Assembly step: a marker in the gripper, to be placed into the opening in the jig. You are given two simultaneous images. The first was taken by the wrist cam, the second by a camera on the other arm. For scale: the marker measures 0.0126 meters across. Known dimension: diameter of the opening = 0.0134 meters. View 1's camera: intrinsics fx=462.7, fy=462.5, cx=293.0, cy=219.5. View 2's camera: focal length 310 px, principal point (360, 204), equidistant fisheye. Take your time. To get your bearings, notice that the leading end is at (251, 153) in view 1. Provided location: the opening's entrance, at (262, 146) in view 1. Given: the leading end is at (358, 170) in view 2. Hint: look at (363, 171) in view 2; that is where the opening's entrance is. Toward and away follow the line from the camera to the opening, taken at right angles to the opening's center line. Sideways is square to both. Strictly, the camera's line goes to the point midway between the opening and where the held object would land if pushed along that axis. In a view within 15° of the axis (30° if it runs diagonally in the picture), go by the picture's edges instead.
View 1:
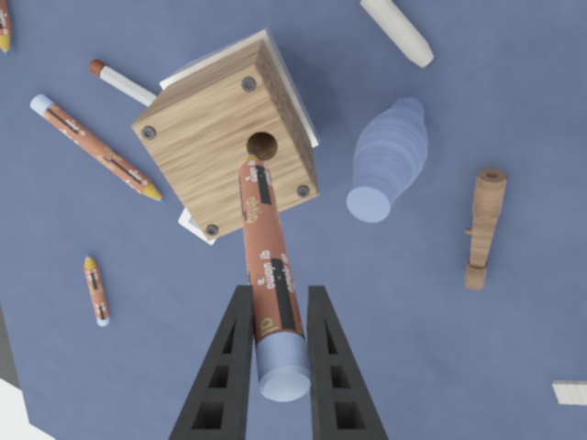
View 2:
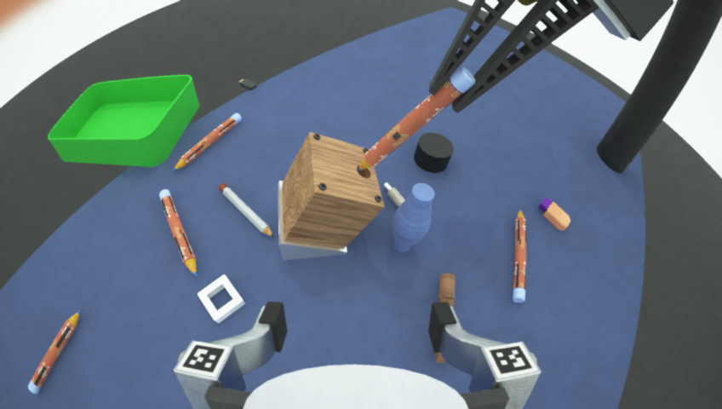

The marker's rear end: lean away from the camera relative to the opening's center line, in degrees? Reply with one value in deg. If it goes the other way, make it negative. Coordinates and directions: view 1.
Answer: +4
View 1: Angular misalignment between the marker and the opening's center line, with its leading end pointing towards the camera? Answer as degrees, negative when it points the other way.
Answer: +4
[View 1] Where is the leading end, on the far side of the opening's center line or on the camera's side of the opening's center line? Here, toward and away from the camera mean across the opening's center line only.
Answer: far side
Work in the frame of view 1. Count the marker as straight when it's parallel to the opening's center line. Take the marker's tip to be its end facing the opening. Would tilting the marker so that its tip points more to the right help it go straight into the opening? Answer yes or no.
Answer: yes
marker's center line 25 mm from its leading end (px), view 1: (255, 183)
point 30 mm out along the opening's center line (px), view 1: (258, 175)
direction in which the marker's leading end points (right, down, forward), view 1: [-0.14, -0.57, 0.81]
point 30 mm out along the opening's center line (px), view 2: (383, 146)
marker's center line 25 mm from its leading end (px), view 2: (377, 153)
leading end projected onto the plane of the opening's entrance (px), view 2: (357, 170)
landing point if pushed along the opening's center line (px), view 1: (251, 153)
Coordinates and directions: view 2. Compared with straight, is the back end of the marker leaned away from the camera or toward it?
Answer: Toward the camera
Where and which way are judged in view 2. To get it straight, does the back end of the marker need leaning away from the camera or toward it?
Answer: Away from the camera
